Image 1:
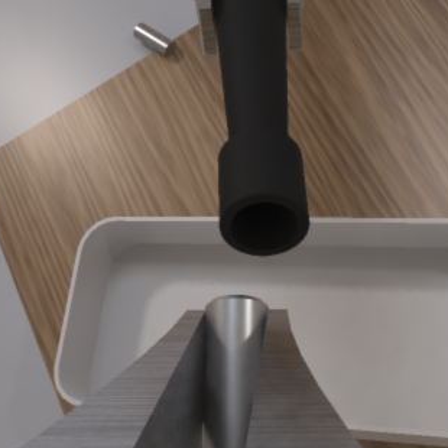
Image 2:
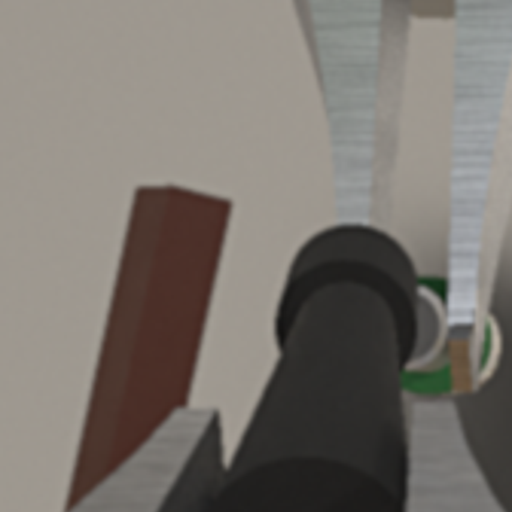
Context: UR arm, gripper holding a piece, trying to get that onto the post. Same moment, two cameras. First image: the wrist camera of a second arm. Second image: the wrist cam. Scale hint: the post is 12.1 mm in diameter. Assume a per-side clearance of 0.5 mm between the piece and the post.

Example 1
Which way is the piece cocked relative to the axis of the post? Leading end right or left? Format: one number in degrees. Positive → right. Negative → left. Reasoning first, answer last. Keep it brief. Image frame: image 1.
Leading end at (264, 227)
50 mm back along its center line: (253, 66)
If it were straight, that would be at (265, 3)
The difference has a component of 10.5 px left
At about 4.6 px/mm, that's 10.5 / 4.6 = 2.3 mm
Its tail end leans asin(2.3 / 50) = 3° that way, so its leading end points right
Final answer: +3
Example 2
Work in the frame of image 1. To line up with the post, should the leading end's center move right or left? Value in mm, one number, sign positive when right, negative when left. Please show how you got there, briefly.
Leading end at (264, 227), post at (237, 303)
Gap along the axis ≈ 13.6 mm
Pushed straight on, it lands at (264, 295)
Its miss has a component of 27.2 px right
Scale that way ≈ 5.31 px/mm
Offset = 27.2 / 5.31 = 5.1 mm
Final answer: -5.1
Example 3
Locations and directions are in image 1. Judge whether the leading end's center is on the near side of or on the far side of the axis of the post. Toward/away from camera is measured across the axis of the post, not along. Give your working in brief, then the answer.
Leading end at (264, 227), post at (237, 303)
Gap along the axis ≈ 13.6 mm
Pushed straight on, it lands at (264, 295)
Its miss has a component of 8.3 px to the near side
Scale that way ≈ 1.65 px/mm
Offset = 8.3 / 1.65 = 5.0 mm
Final answer: Near side
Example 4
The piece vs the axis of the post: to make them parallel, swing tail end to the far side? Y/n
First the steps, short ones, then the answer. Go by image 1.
Leading end at (264, 227)
50 mm back along its center line: (253, 66)
If it were straight, that would be at (265, 3)
The difference has a component of 51.4 px to the far side
At about 3.01 px/mm, that's 51.4 / 3.01 = 17.1 mm
Its tail end leans asin(17.1 / 50) = 20° that way, so its leading end points to the near side
Final answer: No
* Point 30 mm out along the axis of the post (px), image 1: (239, 161)
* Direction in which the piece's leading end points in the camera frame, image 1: [0.07, 0.82, -0.56]
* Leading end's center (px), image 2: (352, 287)
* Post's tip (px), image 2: (404, 326)
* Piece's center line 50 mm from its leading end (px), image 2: (330, 424)
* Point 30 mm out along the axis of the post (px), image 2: (381, 316)
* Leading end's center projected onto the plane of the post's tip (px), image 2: (365, 293)
